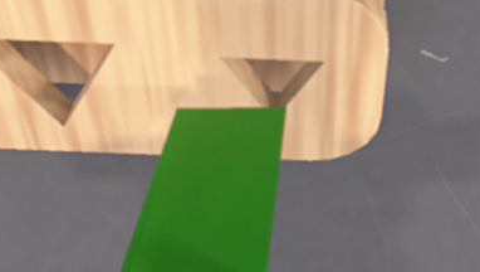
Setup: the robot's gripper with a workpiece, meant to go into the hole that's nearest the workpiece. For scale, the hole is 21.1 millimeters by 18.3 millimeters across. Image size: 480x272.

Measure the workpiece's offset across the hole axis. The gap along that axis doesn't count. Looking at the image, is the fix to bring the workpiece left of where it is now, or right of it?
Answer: The fix is to bring it right.

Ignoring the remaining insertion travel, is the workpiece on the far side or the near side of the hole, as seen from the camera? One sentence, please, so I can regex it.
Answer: It is on the near side.

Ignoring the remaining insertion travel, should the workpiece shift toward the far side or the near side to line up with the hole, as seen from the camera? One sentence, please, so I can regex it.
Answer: It should shift toward the far side.

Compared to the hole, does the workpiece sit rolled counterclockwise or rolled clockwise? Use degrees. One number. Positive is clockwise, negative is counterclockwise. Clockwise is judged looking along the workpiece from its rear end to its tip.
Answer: -3

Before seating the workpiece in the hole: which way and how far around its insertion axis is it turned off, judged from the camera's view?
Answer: counterclockwise 3°

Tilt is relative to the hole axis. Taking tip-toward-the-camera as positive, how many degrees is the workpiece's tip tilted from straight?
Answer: -13 degrees

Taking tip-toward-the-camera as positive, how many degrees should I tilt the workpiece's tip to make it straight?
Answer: 13 degrees

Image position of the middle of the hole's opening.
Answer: (272,80)

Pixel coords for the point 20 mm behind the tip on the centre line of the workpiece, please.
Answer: (218,203)

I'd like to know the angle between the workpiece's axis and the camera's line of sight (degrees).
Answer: 37

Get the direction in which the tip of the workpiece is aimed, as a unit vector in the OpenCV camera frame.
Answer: [-0.01, -0.41, 0.91]

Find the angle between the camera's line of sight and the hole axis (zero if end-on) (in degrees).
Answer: 47

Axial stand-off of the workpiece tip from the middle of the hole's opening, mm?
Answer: 14.5 mm

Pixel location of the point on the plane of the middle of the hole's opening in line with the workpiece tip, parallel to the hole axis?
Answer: (244,73)

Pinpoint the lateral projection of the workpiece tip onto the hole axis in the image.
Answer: (265,136)
